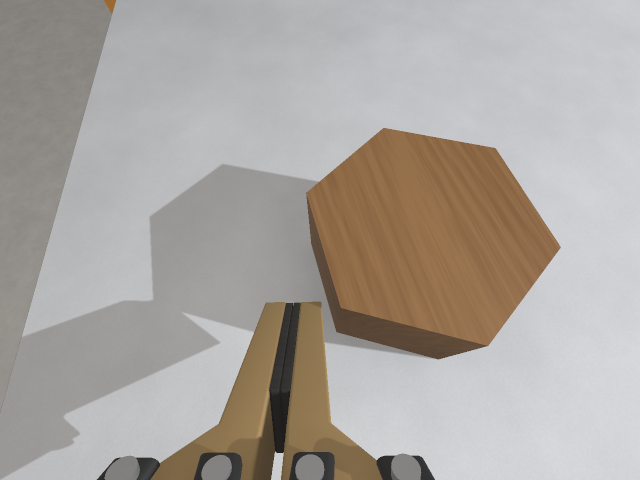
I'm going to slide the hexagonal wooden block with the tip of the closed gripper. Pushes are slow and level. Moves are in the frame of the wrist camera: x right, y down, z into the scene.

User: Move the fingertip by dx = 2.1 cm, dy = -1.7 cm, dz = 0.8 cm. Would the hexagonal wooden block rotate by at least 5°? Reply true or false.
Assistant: false
